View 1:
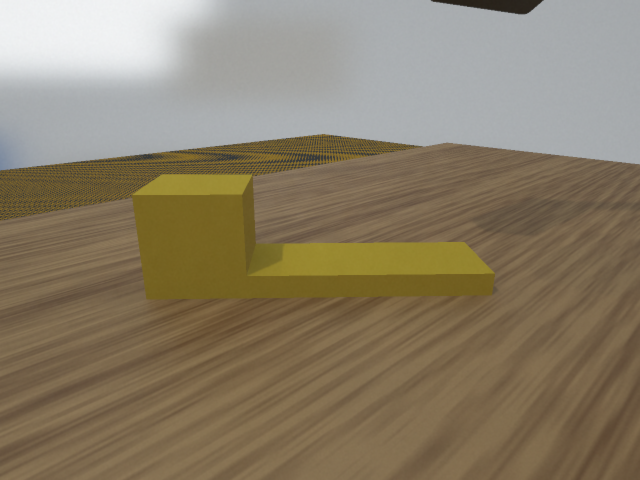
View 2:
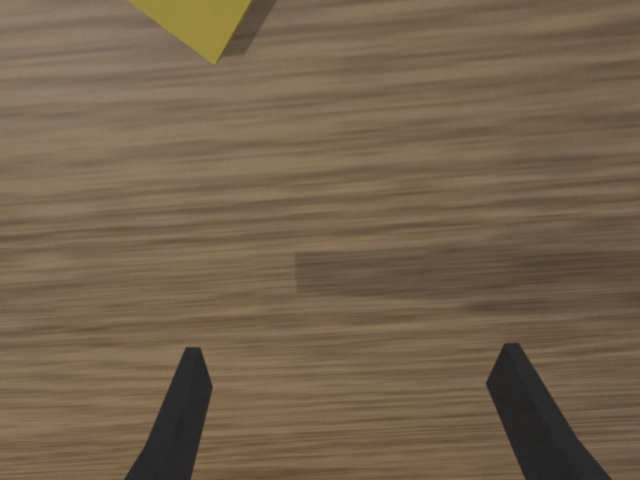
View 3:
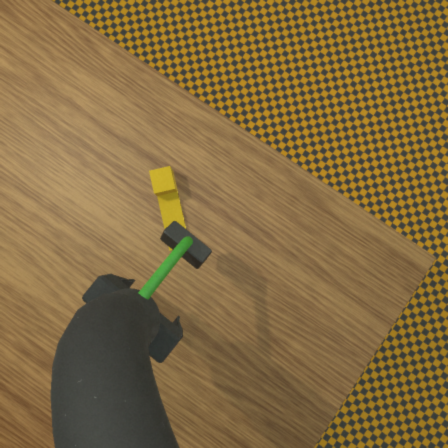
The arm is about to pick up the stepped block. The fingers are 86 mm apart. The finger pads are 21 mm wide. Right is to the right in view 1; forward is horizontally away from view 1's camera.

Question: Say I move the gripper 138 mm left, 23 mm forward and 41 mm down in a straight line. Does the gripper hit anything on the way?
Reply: Yes.
